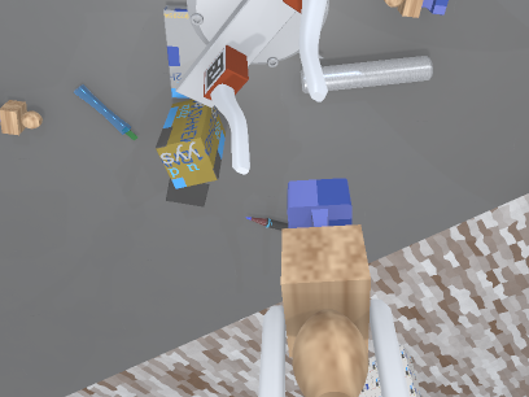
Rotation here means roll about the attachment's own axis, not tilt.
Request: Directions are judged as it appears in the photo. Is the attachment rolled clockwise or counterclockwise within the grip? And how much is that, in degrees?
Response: Clockwise, 1°
